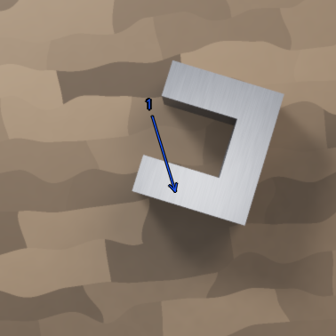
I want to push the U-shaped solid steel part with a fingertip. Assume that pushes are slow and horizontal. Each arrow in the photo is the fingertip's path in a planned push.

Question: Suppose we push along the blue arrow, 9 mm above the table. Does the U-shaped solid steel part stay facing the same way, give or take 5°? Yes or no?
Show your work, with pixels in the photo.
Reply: The push goes from (152, 116) to (175, 191).
In the photo, it goes mostly down.
The center of mass is at (215, 147).
The push's line passes left of the center of mass.
Pushing down, left of the center of mass, turns it counterclockwise.
Answer: No
